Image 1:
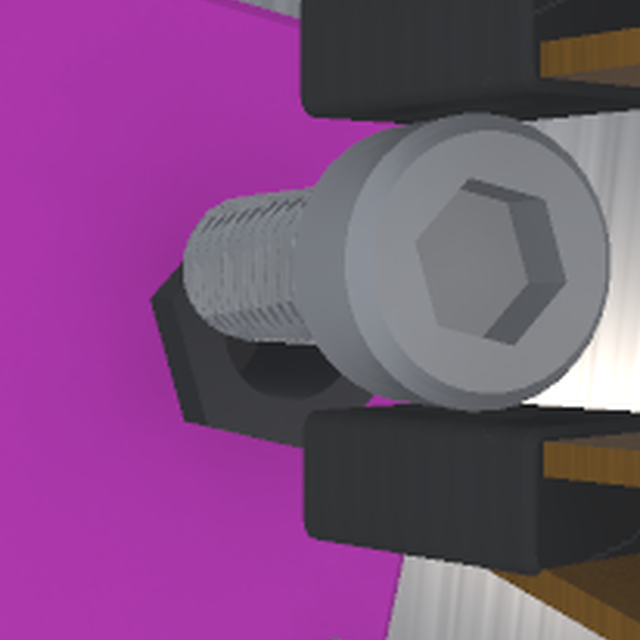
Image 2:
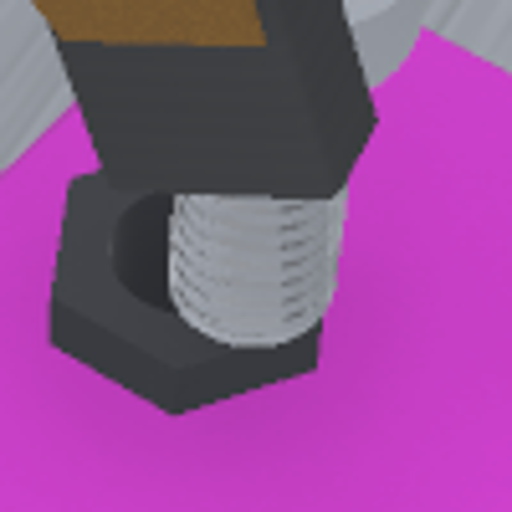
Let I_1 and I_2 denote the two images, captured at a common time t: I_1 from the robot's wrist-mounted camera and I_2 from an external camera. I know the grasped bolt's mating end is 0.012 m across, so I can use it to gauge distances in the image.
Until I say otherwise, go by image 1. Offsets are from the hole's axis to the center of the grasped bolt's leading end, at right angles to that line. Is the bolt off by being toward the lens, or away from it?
Toward the lens, 6.3 mm.

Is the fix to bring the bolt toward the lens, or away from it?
Away from the lens, 6.3 mm.

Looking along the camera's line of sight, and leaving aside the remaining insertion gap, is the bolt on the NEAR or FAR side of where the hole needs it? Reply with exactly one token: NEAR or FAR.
NEAR

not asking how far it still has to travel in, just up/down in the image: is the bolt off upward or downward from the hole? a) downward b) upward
b

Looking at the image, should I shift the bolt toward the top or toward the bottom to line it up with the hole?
Shift it toward the bottom of the image.

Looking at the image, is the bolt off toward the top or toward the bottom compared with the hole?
It's off toward the top of the image.
